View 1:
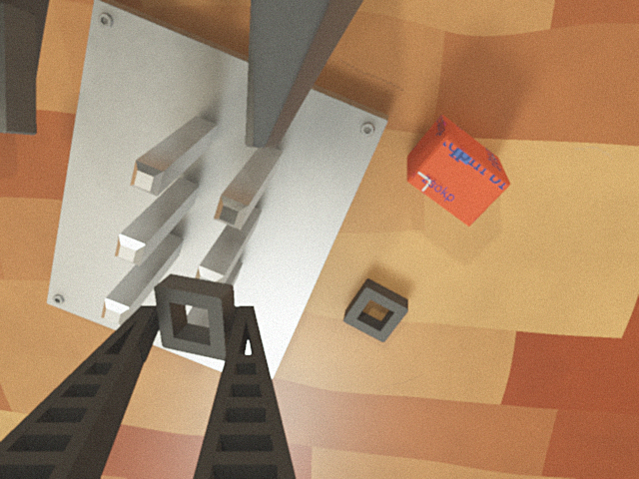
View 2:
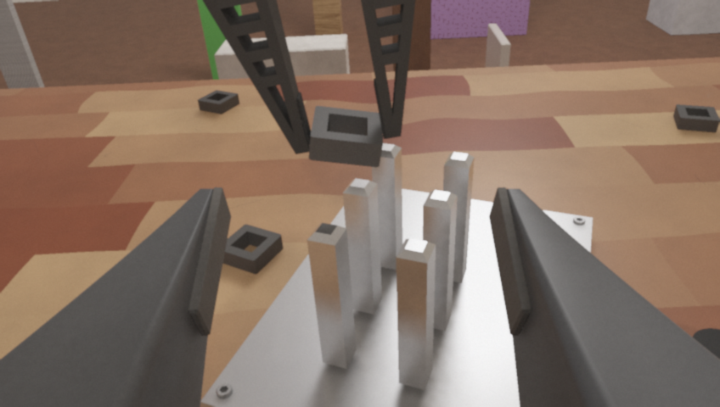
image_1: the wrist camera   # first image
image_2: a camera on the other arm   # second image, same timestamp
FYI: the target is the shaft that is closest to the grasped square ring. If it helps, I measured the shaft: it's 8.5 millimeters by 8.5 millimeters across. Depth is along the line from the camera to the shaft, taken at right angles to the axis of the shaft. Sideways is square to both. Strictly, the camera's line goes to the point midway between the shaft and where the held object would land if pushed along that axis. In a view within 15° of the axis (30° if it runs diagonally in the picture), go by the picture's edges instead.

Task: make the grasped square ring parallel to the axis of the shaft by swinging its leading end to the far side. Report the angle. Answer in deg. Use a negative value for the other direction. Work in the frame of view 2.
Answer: -3
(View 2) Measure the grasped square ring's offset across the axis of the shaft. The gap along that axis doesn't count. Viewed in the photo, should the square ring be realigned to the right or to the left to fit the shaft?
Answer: Right
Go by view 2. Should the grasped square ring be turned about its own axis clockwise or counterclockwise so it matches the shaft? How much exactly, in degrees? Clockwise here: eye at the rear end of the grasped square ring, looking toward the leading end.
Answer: 21° clockwise
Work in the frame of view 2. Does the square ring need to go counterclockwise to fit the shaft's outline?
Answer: No
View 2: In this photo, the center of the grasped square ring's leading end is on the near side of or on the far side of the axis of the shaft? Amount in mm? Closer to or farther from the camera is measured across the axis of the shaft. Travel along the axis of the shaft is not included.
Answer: 0.3 mm to the far side
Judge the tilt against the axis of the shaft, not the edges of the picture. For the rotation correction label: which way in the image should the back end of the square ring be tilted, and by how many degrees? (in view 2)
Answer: Left, 10°
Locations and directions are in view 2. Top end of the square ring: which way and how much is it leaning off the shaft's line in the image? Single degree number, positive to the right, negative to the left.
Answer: 10°
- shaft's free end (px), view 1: [205, 284]
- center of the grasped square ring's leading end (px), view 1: [204, 309]
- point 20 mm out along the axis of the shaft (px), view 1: [182, 323]
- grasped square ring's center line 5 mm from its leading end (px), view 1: [195, 318]
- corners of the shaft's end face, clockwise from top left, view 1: [200, 275], [215, 281], [211, 293], [196, 287]
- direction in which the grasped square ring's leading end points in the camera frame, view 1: [0.31, -0.39, 0.87]
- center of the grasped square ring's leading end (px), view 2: [345, 147]
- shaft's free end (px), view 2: [359, 183]
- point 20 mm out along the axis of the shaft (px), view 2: [356, 124]
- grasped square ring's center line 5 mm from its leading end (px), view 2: [346, 132]
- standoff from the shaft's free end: 12.9 mm
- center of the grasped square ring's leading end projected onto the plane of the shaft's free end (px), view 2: [347, 183]
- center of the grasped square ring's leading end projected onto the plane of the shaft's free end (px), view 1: [217, 285]
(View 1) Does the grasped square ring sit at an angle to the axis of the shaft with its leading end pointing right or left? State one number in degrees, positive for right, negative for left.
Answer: +10
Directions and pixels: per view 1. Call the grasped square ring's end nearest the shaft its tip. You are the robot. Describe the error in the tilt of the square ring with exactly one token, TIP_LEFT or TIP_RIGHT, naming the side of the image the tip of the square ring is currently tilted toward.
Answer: TIP_RIGHT
